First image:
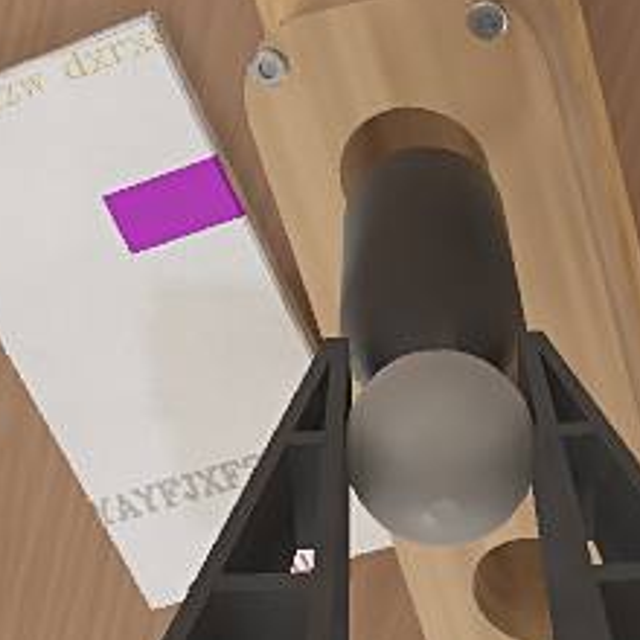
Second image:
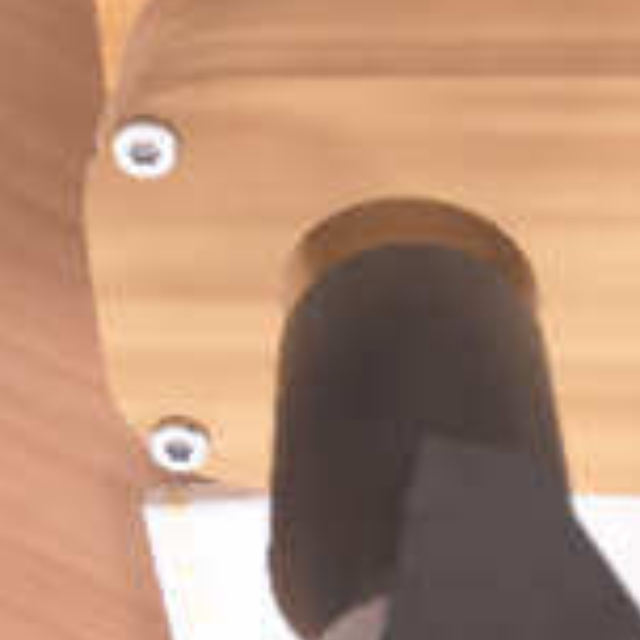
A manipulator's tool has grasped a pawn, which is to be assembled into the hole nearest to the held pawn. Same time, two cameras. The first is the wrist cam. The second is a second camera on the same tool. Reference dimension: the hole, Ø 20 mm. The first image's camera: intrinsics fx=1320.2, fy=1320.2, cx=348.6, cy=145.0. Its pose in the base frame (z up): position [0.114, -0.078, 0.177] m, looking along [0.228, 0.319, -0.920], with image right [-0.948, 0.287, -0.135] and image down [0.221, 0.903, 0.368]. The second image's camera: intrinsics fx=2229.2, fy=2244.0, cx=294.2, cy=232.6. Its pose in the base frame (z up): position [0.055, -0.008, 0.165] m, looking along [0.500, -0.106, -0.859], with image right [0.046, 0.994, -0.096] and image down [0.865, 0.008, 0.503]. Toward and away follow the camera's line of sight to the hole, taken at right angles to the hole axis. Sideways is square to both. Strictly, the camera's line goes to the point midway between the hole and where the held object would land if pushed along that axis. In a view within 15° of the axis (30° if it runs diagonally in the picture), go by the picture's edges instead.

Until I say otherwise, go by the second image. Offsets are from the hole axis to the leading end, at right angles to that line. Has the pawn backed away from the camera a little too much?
No
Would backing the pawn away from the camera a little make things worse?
No
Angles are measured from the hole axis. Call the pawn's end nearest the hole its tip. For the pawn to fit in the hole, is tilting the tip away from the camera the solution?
No
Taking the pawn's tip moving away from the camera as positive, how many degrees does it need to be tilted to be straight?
-12°
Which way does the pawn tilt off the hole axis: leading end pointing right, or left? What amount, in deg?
Left, 4 degrees
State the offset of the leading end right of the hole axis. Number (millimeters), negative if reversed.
1
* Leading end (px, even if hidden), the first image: (424, 217)
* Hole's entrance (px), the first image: (414, 179)
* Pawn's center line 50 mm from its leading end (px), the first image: (442, 487)
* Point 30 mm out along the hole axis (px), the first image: (361, 293)
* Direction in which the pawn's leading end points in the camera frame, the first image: [0.02, -0.42, 0.91]
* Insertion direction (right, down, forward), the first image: [0.24, -0.39, 0.89]
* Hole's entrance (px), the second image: (409, 303)
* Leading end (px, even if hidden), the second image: (411, 363)
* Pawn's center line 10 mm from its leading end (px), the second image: (415, 433)
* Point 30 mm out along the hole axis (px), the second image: (386, 588)
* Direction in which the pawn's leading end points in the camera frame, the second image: [0.02, -0.42, 0.91]
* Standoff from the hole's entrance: 11 mm
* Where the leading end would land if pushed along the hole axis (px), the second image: (418, 270)
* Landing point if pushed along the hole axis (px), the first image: (440, 180)
